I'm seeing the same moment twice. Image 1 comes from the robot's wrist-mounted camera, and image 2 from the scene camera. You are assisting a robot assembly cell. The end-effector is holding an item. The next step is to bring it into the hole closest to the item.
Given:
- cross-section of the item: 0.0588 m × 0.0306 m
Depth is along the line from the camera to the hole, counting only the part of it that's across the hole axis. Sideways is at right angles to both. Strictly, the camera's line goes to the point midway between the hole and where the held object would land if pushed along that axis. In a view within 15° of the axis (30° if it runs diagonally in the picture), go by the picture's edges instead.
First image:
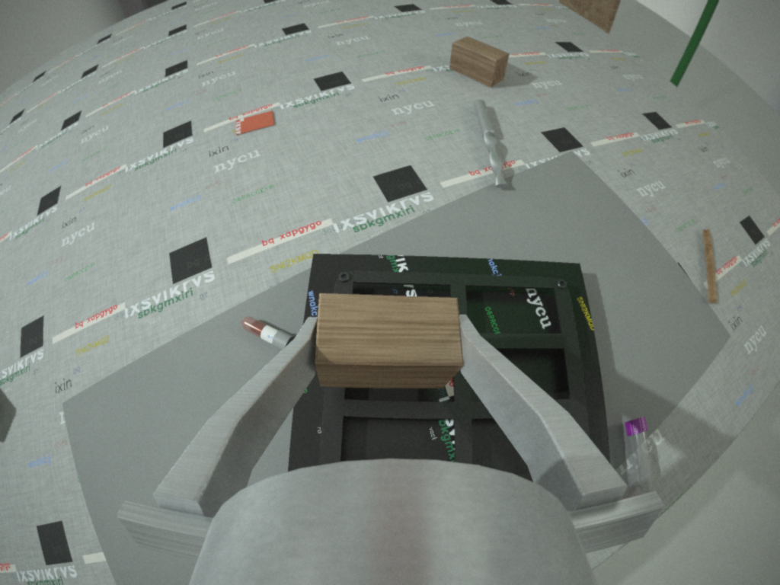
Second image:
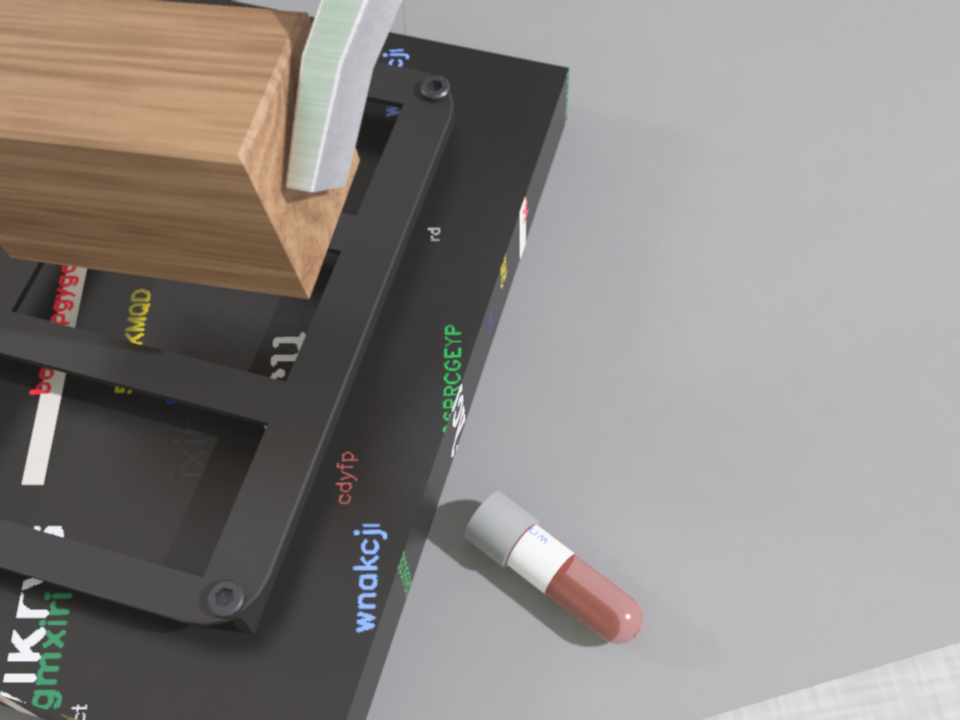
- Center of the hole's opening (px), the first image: [400, 373]
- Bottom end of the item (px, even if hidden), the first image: [382, 358]
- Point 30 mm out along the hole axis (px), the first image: [401, 356]
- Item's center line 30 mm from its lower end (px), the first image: [388, 335]
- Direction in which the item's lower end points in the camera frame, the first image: [-0.11, 0.46, 0.88]
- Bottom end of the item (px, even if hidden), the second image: [187, 212]
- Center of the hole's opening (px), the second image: [177, 280]
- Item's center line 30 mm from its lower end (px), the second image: [121, 99]
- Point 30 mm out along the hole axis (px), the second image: [135, 191]
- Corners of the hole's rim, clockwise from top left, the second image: [80, 189], [341, 250], [286, 381], [11, 311]
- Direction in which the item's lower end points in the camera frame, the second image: [0.14, 0.49, 0.86]
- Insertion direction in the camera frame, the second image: [0.03, 0.48, 0.87]
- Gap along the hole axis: 27 mm
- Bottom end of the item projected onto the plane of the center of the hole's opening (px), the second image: [220, 290]
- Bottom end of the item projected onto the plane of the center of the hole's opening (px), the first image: [383, 373]

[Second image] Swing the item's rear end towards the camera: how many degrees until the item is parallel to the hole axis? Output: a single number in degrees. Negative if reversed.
3.6

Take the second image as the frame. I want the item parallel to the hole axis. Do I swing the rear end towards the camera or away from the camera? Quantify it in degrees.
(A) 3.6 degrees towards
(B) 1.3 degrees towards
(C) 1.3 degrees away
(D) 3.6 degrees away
A

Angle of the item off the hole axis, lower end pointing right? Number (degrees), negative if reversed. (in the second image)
5.0

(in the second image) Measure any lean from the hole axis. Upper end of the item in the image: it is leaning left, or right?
left

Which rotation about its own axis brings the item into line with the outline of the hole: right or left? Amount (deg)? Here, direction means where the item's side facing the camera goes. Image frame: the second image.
Left, 2.8 degrees

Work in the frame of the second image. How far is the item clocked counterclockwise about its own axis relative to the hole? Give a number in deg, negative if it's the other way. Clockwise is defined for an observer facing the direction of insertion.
2.8

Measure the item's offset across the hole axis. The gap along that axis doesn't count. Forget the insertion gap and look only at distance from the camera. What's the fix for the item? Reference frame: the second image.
Move it away from the camera.

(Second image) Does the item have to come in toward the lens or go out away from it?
out

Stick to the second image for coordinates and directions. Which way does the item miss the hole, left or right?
right

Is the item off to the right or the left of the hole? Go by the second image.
It's off to the right.
